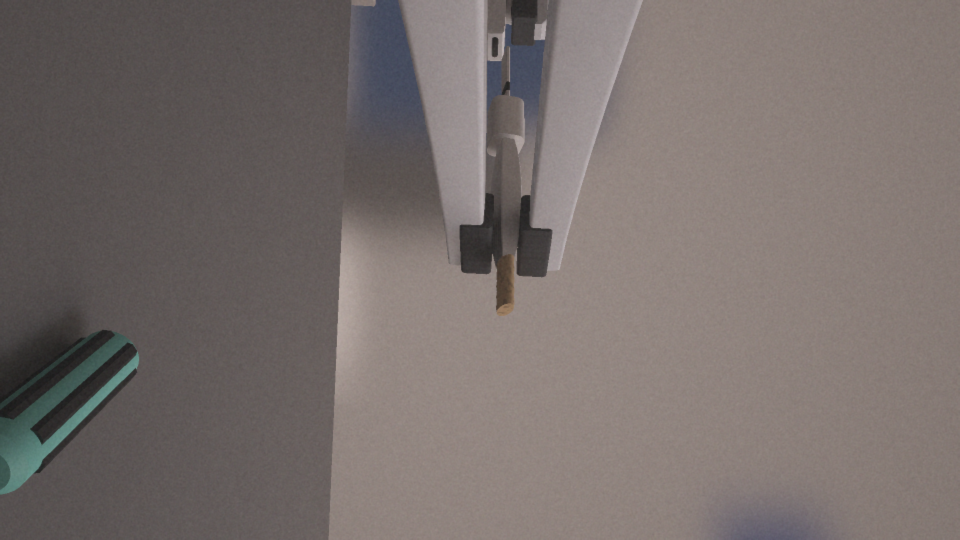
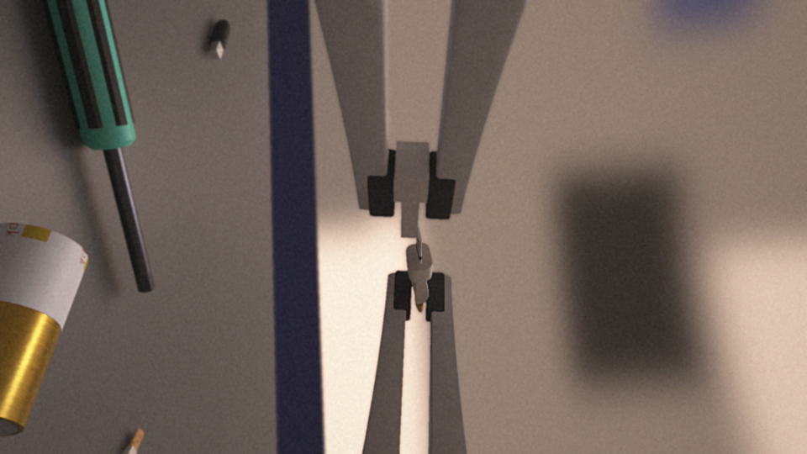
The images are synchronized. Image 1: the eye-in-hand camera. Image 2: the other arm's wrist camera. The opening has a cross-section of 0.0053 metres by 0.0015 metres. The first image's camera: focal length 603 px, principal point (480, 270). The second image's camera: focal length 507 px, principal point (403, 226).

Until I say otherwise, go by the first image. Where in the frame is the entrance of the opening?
(494, 47)

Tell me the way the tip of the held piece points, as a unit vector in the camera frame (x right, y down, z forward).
[0.02, -0.91, 0.42]

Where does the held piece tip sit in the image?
(505, 53)

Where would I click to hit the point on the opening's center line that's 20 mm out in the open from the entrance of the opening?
(490, 108)

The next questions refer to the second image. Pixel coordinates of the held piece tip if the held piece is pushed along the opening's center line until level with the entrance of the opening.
(419, 227)

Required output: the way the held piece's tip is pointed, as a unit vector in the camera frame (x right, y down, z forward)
[-0.03, -0.43, -0.90]

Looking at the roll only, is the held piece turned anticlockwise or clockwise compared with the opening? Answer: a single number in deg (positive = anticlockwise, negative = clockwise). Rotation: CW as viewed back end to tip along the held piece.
-13

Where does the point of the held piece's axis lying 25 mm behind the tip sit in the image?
(419, 268)

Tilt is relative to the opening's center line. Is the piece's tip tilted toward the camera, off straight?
Yes.

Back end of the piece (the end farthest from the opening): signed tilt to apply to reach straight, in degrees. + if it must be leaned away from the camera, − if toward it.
-9°

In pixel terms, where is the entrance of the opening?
(409, 225)

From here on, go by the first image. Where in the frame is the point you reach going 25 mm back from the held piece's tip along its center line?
(505, 146)

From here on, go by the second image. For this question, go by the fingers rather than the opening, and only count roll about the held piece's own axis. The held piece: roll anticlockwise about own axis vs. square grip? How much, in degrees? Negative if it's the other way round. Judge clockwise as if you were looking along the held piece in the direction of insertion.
-14

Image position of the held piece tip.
(418, 233)

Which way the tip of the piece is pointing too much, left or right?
It points too much to the left.

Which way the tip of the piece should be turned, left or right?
It should be turned to the right.

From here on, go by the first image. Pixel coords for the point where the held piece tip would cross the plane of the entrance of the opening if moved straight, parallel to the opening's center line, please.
(505, 45)

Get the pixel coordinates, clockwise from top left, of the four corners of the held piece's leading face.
(506, 45), (510, 46), (504, 61), (501, 60)

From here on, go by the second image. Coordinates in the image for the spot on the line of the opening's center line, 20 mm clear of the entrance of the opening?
(407, 266)

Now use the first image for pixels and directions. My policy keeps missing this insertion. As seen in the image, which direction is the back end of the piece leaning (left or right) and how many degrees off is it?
Right, 2 degrees
